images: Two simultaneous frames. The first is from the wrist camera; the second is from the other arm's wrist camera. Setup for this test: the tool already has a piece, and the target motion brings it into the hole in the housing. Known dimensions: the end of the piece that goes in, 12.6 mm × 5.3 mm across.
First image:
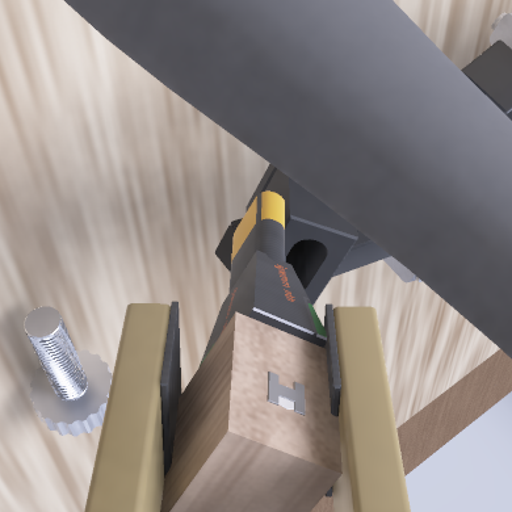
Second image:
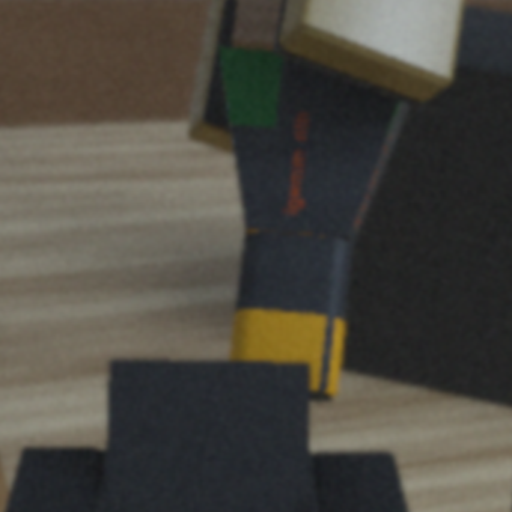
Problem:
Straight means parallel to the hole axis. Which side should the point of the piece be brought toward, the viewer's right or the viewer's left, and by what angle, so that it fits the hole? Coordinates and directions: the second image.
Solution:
The viewer's right, 6°

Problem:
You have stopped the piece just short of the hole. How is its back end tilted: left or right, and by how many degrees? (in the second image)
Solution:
Right, 6°

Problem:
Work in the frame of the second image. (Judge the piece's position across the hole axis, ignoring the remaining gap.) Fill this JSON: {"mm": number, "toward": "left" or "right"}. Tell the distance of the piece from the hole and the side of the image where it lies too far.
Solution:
{"mm": 7.8, "toward": "right"}

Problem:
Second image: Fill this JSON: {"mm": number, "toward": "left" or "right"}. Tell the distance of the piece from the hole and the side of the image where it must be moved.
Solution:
{"mm": 7.8, "toward": "left"}

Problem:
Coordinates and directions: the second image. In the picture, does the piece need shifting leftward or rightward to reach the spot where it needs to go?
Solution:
It needs shifting leftward.

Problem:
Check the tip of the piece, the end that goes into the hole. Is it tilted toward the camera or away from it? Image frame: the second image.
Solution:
Toward the camera

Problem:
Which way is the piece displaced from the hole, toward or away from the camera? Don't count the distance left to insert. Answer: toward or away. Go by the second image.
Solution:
away

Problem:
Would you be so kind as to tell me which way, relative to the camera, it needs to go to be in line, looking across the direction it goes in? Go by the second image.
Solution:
Toward the camera

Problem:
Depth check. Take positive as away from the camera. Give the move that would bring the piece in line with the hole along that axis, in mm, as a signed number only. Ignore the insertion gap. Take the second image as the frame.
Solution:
-11.6
